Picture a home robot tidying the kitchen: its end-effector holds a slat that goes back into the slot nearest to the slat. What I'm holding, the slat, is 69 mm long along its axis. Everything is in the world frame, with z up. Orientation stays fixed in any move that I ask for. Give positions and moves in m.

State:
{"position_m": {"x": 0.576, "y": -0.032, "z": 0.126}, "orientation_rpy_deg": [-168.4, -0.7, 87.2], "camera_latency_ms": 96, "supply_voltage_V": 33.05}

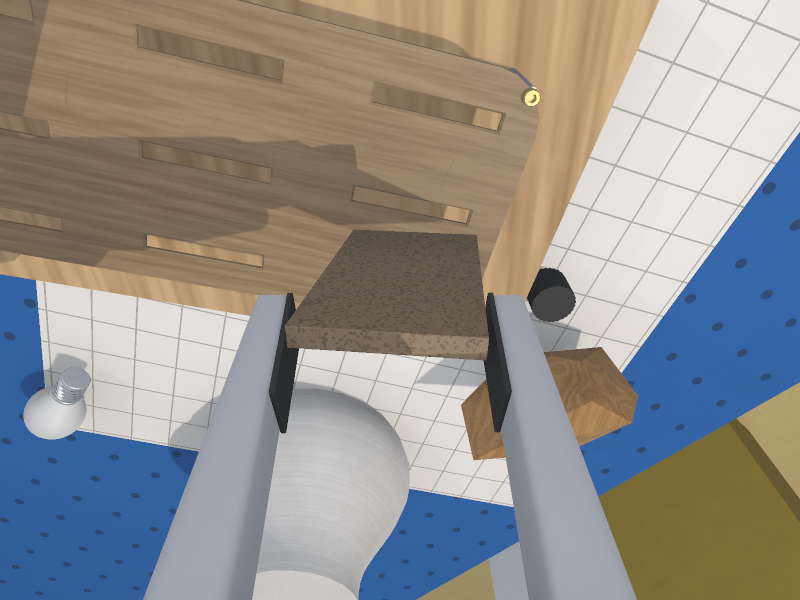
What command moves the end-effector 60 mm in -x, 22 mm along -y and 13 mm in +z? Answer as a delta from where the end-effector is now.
{"x": -0.060, "y": -0.022, "z": 0.013}
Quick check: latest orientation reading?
[-168.4, -0.7, 87.2]
